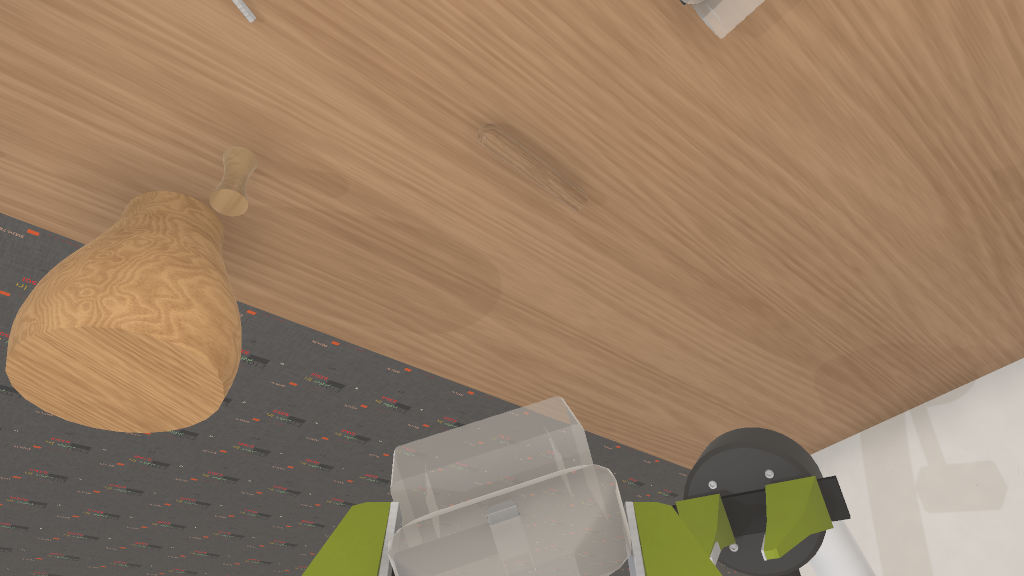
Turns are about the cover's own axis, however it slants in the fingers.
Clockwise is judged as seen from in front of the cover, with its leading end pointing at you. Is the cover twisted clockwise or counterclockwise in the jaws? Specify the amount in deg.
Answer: 15° clockwise
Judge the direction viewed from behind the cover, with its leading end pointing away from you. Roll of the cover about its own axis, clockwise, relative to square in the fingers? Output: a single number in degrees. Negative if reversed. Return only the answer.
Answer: -15
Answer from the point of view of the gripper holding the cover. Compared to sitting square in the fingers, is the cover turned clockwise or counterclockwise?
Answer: Counterclockwise
